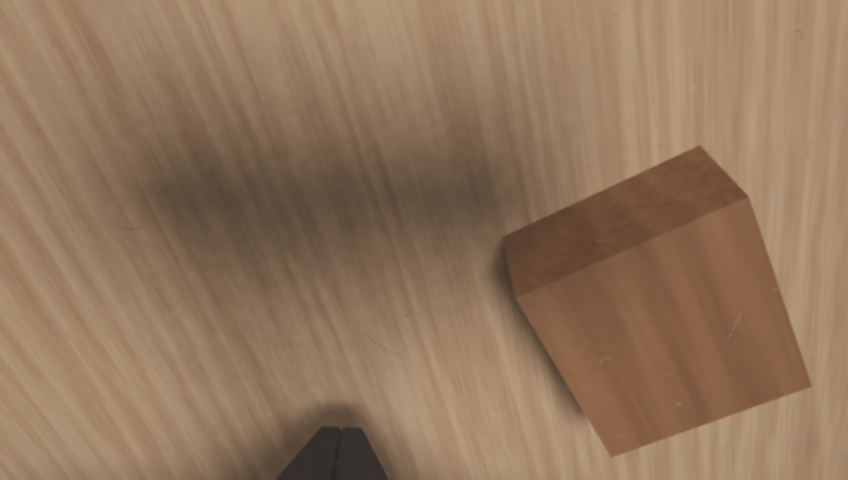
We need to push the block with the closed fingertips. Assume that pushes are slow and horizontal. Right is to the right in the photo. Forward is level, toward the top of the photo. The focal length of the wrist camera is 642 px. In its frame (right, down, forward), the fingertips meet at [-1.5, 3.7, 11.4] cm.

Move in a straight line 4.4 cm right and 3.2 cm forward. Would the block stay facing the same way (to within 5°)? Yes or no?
No
